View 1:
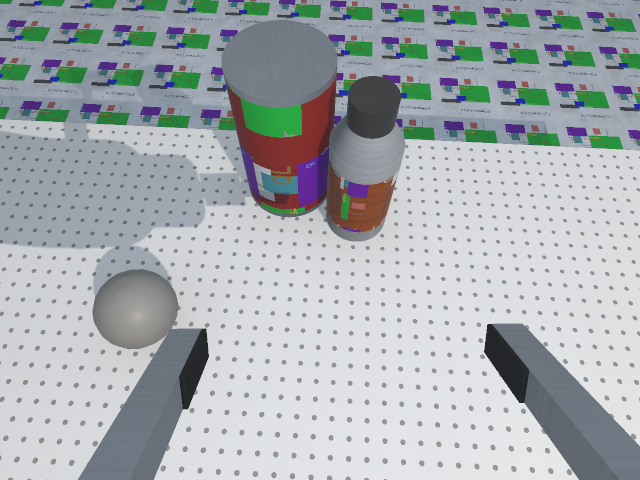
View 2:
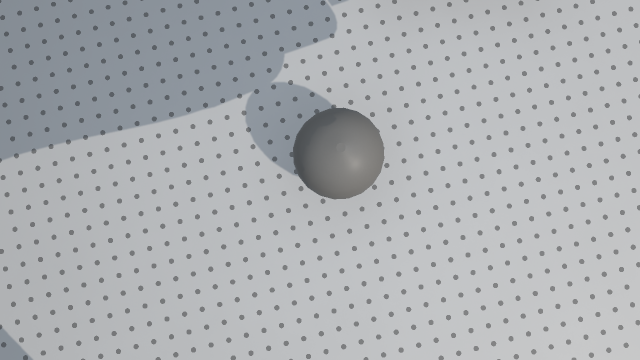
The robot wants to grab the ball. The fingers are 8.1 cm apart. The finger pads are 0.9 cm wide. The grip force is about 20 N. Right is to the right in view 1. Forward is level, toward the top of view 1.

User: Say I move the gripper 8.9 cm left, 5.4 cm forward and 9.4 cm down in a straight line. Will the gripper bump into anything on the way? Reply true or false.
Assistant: false
